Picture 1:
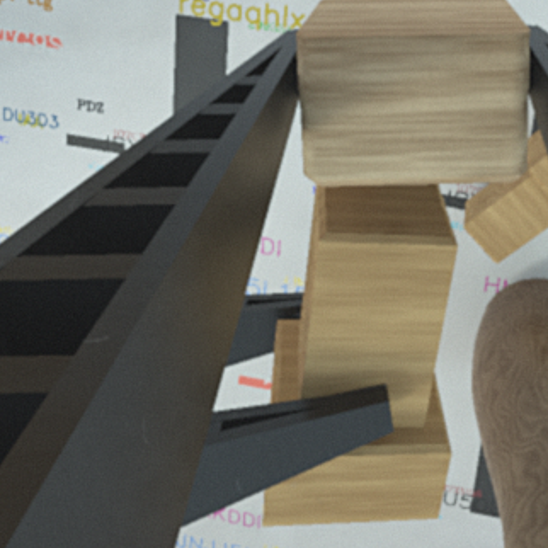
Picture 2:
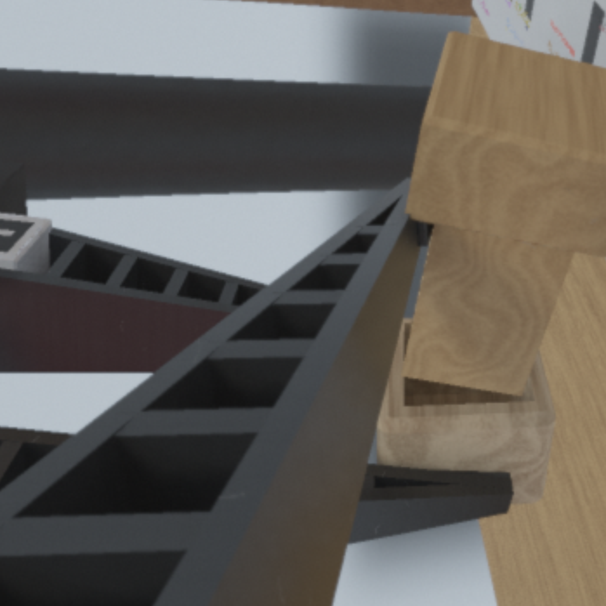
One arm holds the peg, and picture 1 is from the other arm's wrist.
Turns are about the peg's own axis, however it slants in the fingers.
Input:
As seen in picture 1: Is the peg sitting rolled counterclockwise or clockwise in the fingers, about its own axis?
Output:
counterclockwise
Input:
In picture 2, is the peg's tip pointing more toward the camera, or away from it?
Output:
away
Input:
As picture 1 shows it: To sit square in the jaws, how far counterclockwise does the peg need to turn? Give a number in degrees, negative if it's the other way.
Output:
-2
